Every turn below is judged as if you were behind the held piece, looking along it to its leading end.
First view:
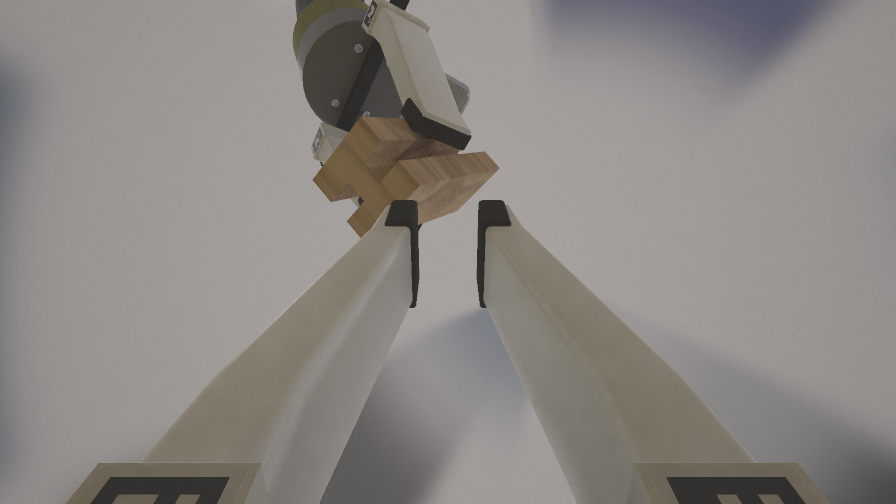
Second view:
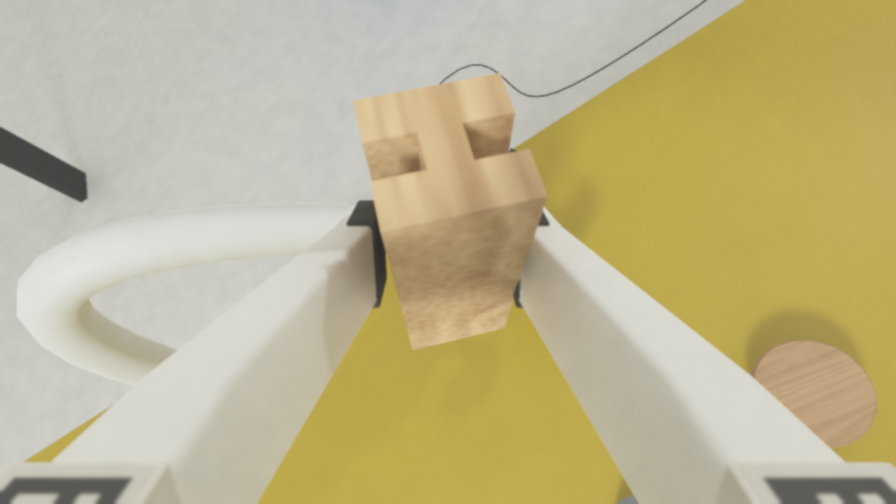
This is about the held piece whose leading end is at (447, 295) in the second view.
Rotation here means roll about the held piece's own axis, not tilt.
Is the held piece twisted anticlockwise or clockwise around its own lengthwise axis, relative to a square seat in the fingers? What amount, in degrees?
Anticlockwise, 14°
